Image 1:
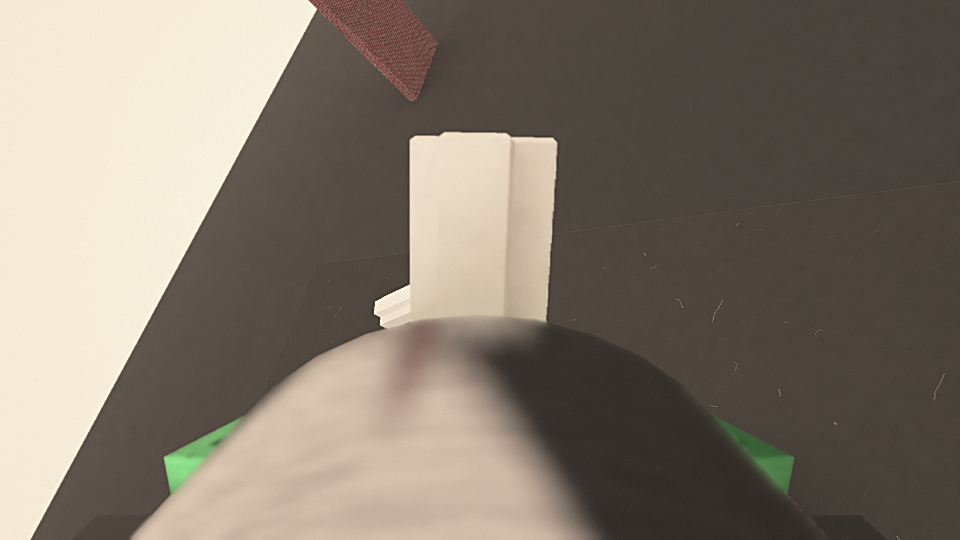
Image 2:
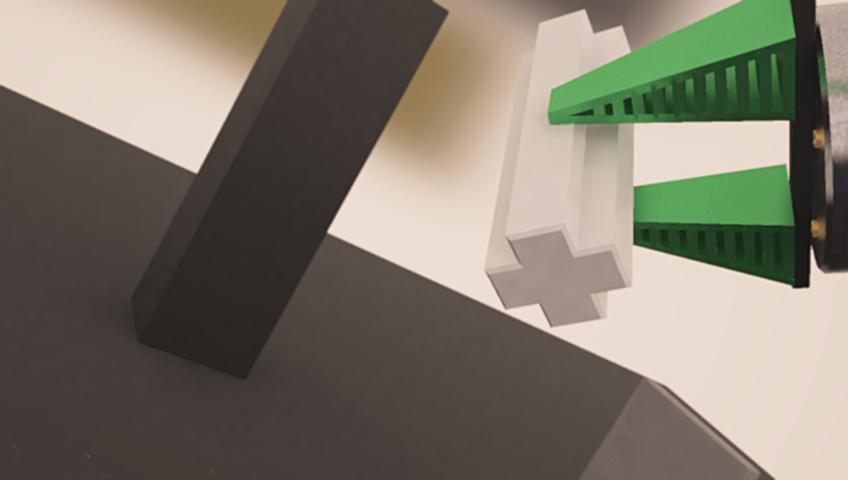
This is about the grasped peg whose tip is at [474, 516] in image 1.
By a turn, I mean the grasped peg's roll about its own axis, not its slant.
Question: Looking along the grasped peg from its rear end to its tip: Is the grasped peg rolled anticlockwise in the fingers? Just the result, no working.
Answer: No

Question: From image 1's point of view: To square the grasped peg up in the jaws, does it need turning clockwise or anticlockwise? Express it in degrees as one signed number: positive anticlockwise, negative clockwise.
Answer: 10
